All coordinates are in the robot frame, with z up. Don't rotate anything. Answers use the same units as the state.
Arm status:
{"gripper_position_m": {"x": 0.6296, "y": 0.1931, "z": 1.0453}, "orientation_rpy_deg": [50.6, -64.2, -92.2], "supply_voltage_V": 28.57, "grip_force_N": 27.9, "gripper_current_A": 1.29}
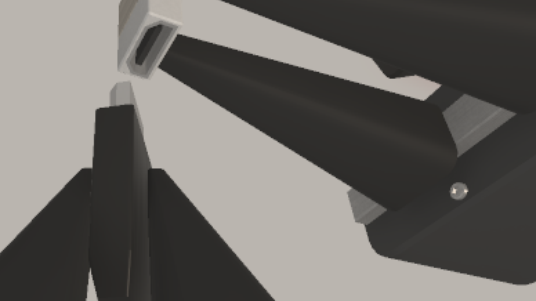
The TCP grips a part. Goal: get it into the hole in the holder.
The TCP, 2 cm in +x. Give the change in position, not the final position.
{"x": 0.0200, "y": 0.0000, "z": 0.0000}
